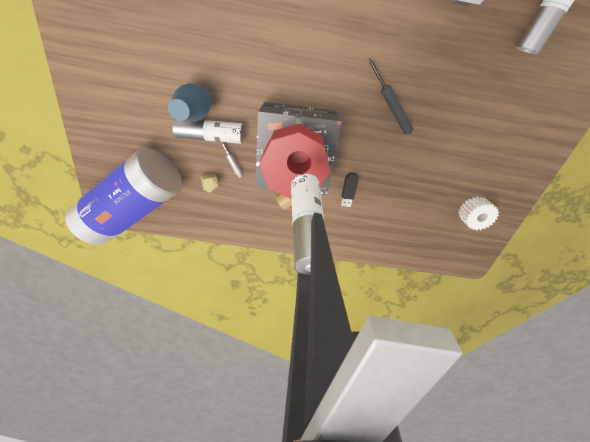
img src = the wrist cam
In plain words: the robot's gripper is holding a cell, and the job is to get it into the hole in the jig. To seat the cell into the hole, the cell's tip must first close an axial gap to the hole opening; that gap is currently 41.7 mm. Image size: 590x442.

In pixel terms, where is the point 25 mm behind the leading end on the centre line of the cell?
(307, 209)

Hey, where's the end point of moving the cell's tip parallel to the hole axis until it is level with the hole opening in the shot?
(304, 163)

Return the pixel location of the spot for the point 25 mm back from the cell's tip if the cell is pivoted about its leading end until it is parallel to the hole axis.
(305, 199)

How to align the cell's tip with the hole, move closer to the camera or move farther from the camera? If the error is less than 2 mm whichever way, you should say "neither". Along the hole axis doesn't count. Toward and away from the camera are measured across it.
neither

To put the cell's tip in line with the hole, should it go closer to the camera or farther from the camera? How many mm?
0.7 mm closer

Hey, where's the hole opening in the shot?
(299, 162)

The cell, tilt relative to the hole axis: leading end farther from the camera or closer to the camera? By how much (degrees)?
18.9° closer

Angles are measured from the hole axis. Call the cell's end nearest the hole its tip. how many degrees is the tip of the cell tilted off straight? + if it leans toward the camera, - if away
+18.9°

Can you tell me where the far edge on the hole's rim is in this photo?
(299, 174)

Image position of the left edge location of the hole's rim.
(286, 163)

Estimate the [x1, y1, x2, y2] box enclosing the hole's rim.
[286, 150, 311, 174]

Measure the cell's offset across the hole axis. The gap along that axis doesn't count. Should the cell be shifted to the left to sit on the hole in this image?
Yes

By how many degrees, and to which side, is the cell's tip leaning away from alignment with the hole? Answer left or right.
2.1 degrees, left

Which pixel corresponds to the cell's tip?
(305, 183)

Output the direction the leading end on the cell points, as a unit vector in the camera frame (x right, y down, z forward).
[-0.03, -0.77, 0.64]

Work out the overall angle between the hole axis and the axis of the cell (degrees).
19.0
